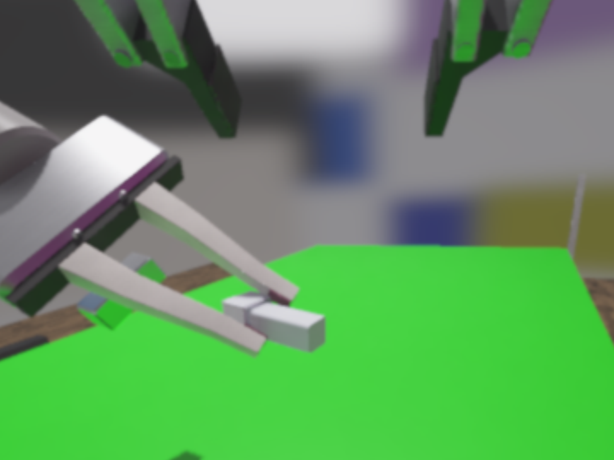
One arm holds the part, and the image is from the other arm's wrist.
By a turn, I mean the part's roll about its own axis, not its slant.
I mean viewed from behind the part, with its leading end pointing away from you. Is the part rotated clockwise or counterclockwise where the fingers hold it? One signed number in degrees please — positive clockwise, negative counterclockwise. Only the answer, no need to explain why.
-31.0
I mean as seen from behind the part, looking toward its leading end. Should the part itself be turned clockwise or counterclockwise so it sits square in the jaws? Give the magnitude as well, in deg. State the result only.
31.0° clockwise
